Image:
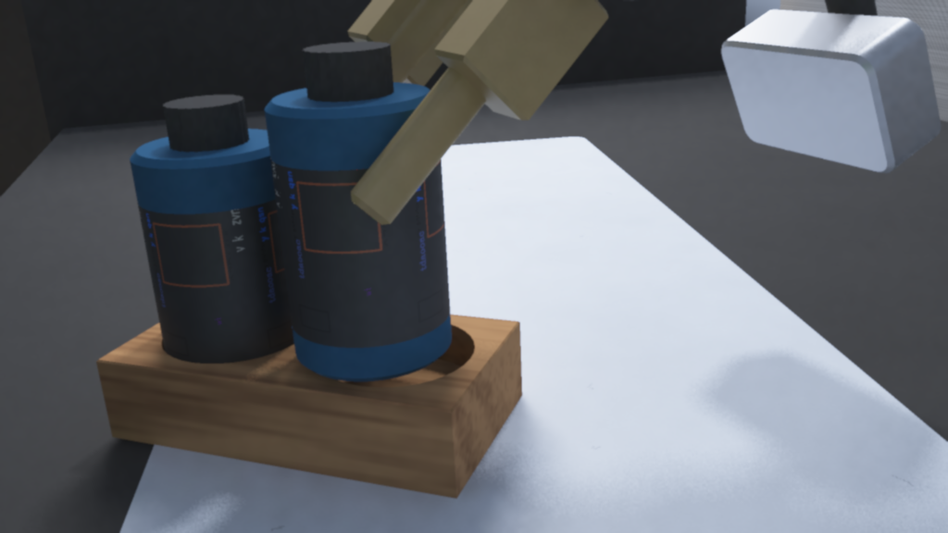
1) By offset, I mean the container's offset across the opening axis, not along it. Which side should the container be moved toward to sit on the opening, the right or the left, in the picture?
right
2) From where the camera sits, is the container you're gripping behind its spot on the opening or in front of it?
In front
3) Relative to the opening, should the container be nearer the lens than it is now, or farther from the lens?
Farther
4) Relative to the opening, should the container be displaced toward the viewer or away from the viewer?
Away from the viewer
